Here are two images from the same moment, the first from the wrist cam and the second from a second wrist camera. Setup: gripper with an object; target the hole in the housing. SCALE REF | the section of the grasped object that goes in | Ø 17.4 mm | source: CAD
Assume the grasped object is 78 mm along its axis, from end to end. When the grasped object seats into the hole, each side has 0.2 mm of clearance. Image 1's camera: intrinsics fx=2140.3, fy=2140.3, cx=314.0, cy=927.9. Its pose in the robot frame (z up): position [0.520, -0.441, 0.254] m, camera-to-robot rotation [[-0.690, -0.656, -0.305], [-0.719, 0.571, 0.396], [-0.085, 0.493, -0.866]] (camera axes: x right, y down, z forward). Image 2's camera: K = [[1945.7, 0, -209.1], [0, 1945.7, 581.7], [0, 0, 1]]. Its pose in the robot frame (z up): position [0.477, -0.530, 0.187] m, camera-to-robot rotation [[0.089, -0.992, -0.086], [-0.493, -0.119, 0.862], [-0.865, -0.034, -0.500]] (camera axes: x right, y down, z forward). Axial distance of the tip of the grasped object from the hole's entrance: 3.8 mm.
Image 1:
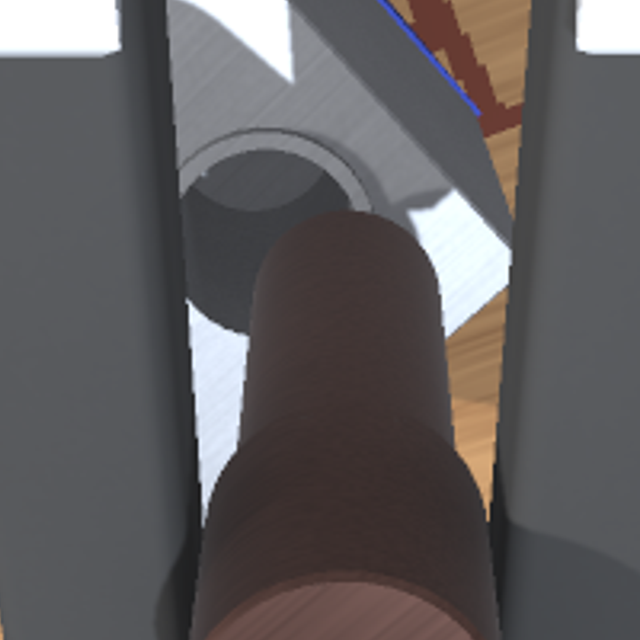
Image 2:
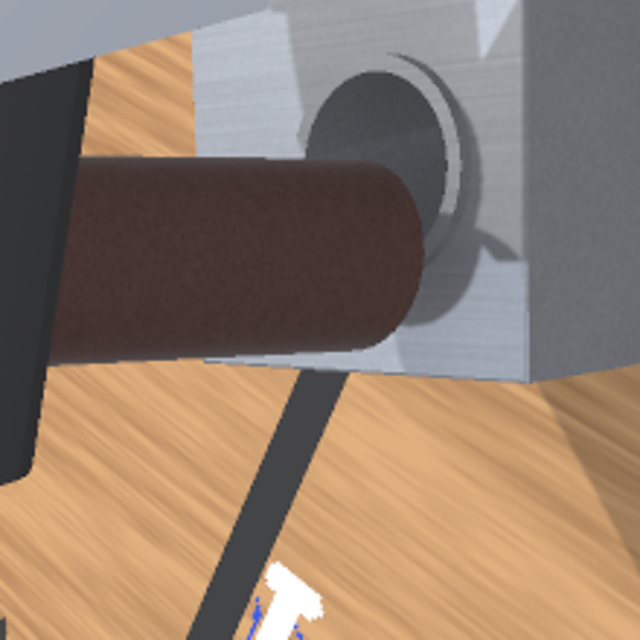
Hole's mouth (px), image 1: (265, 245)
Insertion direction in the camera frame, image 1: [-0.06, -0.62, 0.78]
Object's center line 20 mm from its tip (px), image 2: (198, 258)
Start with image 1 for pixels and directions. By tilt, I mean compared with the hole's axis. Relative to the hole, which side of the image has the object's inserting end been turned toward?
Right
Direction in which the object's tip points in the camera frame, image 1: [0.01, -0.59, 0.81]
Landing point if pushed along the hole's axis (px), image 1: (344, 281)
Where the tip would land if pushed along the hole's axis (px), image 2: (398, 251)
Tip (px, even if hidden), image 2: (368, 255)
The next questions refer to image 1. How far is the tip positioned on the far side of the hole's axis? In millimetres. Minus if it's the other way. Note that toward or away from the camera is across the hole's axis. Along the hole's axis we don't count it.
4.5
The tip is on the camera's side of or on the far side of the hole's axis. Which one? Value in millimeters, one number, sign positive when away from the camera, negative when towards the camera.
4.5
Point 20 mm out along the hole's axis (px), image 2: (208, 185)
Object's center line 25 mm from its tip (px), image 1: (346, 401)
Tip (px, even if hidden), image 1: (347, 297)
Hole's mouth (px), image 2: (372, 169)
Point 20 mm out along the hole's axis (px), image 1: (274, 332)
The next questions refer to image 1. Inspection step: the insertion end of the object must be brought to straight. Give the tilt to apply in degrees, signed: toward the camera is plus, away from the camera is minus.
3°
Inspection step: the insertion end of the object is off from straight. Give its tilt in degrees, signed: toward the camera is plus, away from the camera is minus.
-3°
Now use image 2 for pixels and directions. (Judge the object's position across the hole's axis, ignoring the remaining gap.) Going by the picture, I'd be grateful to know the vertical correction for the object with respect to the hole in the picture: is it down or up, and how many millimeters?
Up, 7.8 mm
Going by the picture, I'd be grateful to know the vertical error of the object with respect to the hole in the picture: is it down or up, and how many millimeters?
Down, 7.8 mm
